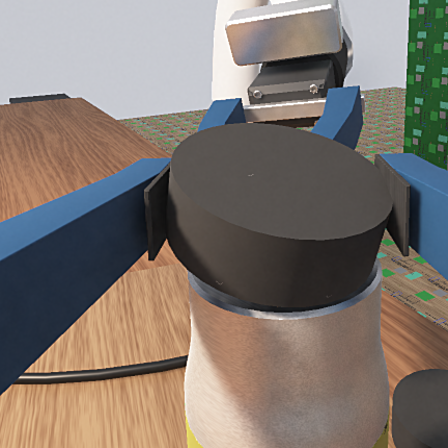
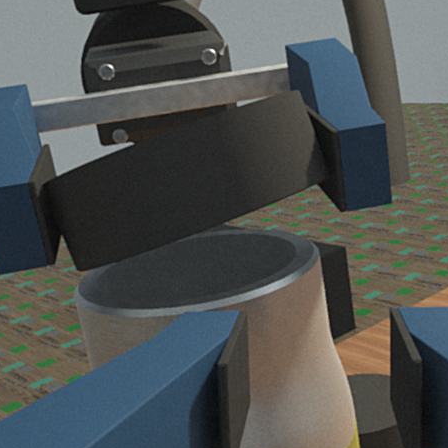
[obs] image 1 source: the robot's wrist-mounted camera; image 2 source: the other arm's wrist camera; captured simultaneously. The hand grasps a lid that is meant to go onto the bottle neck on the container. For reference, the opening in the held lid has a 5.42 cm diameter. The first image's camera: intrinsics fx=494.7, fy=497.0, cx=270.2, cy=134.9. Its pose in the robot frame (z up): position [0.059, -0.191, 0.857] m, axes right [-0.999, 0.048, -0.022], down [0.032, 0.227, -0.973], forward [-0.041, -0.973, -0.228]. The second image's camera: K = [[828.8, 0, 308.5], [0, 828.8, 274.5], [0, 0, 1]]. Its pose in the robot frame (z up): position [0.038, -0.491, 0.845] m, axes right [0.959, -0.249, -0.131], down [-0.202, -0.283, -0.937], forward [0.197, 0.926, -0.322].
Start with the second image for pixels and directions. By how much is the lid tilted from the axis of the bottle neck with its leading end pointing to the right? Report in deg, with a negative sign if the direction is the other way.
11.1
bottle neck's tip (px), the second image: (197, 264)
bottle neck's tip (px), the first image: (284, 259)
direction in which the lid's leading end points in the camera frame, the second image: [0.35, 0.93, 0.15]

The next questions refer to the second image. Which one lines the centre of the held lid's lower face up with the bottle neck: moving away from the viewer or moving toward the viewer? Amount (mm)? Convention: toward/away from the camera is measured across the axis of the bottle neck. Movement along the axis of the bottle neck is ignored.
0.3 mm toward
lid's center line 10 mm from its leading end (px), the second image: (188, 178)
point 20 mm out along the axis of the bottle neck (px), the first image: (282, 191)

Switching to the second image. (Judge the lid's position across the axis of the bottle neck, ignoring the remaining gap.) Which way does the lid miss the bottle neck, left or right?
right
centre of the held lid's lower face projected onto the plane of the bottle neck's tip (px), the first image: (272, 260)

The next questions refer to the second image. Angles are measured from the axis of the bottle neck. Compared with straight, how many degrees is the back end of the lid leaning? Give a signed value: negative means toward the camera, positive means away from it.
+11.4°

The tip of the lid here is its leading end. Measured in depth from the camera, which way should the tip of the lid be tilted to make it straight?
Away from the camera
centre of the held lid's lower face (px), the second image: (205, 222)
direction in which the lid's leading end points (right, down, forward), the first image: [-0.16, 0.89, 0.42]
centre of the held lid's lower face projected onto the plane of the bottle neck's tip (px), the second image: (212, 261)
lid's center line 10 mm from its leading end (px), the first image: (277, 199)
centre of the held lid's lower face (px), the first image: (271, 230)

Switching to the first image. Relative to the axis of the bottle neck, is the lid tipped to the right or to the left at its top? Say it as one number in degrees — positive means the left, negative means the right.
-10.7

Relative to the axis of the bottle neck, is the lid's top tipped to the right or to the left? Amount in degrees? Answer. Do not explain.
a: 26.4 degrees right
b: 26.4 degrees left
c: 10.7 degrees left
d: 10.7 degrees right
d

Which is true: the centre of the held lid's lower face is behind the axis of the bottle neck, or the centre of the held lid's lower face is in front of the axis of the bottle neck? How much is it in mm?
0.2 mm in front
